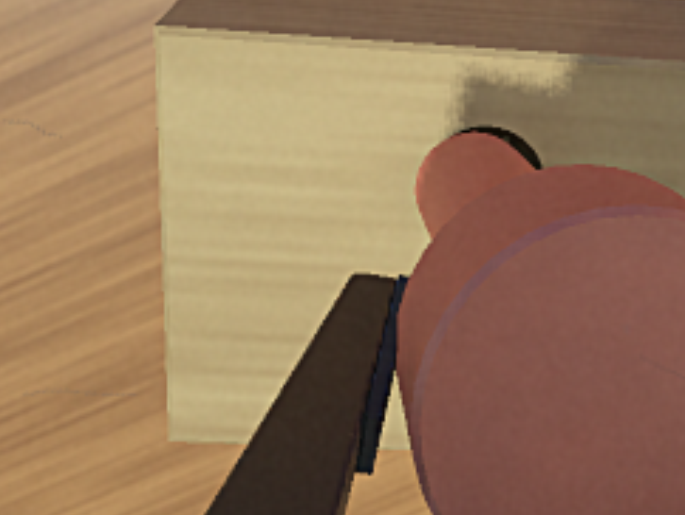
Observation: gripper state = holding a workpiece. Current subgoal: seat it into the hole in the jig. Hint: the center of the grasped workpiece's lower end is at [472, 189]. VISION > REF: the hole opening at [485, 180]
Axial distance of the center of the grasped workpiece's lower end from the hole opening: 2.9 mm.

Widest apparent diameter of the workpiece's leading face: 115 px
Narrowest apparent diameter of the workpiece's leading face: 112 px
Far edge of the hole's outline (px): [482, 233]
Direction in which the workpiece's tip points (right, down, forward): [-0.22, -0.16, 0.96]
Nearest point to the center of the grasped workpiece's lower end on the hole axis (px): [485, 190]
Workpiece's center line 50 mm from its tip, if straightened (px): [454, 433]
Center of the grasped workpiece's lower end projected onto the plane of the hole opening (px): [473, 179]
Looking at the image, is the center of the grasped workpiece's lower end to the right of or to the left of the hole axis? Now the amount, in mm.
Left, 1 mm
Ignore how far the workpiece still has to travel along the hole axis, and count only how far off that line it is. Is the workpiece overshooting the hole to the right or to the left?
left
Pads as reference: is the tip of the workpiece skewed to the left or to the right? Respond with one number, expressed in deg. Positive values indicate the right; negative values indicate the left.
-8
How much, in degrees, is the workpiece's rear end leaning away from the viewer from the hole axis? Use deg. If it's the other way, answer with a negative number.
-13
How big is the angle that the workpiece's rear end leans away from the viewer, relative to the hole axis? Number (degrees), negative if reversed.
-13
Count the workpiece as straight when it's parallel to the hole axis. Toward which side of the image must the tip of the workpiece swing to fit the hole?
Right
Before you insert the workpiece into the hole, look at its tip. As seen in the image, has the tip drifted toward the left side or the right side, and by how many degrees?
The left side, 7 degrees
